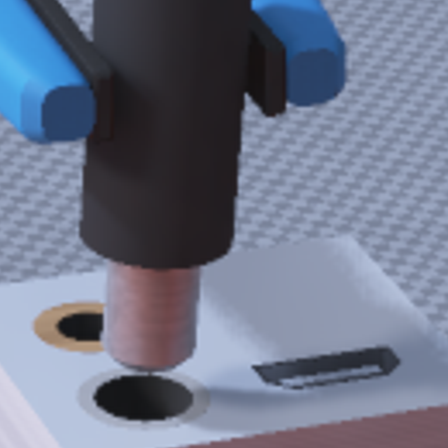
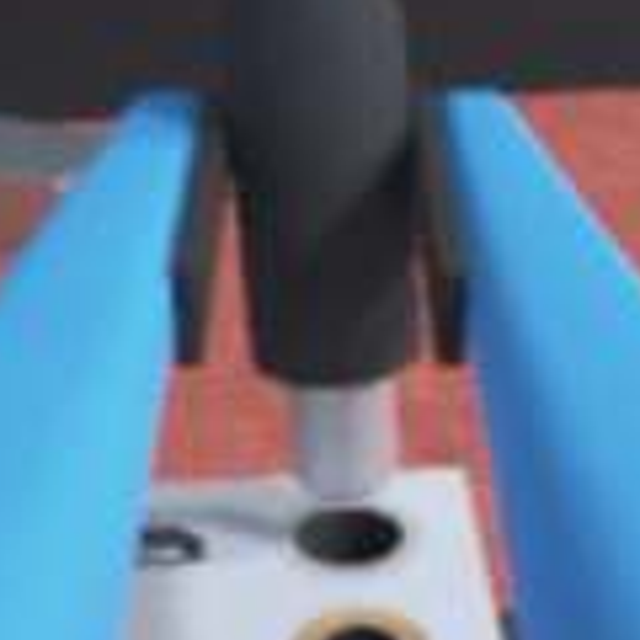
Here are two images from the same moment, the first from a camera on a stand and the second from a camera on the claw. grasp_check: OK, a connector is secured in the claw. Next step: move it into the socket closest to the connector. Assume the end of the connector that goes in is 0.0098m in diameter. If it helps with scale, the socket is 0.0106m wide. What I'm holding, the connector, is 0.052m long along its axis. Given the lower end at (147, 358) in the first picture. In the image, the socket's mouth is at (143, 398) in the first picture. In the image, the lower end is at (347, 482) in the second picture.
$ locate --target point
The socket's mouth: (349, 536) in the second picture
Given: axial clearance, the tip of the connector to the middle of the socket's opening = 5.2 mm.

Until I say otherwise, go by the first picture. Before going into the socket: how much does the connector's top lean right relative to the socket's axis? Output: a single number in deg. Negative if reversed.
+2
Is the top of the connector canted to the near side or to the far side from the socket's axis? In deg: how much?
1 deg to the far side
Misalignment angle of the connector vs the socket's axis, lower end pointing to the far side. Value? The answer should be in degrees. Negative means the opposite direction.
-1
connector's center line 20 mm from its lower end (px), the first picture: (160, 183)
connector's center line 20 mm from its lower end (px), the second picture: (331, 287)
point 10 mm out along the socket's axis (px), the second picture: (345, 441)
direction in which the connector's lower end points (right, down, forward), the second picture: [0.08, 0.94, 0.33]
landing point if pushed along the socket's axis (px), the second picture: (348, 530)
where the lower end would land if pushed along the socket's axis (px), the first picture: (146, 402)
